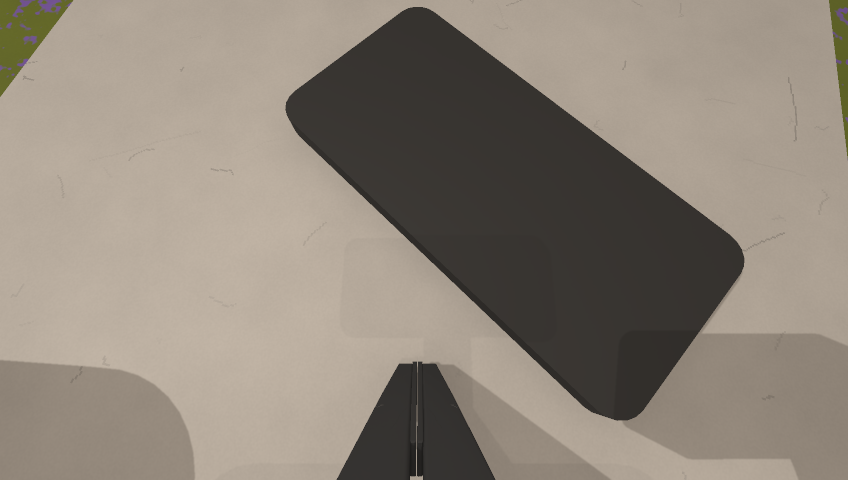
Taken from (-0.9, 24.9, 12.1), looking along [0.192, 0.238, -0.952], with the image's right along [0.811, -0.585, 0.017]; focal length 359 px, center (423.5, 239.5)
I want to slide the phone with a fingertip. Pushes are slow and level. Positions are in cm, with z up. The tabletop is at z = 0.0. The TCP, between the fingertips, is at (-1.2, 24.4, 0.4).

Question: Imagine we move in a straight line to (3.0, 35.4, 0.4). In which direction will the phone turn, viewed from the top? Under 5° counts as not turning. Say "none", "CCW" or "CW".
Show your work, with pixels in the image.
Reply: The push goes from (417, 375) to (342, 71).
In the image, it goes mostly up.
The center of mass is at (498, 181).
The push's line passes left of the center of mass.
Pushing up, left of the center of mass, turns it clockwise.
Answer: CW
